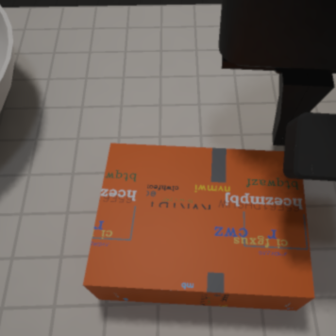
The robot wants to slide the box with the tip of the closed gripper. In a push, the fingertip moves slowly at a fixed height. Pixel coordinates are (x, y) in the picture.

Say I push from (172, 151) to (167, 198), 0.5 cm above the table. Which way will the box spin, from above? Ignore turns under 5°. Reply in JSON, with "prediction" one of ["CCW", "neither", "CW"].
{"prediction": "CCW"}
